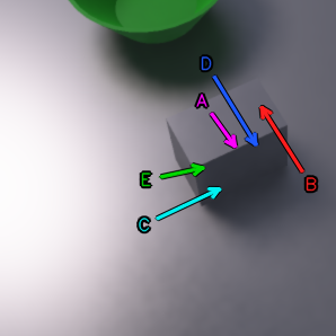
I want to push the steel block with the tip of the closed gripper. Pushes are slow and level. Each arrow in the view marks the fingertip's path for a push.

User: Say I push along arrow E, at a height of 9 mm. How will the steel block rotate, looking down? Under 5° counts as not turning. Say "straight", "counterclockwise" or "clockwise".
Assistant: straight

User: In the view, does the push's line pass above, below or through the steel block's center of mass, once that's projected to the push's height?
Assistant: Through it

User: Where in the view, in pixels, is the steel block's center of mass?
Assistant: (229, 142)

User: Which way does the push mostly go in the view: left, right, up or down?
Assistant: right

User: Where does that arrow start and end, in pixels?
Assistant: From (161, 176) to (202, 167)
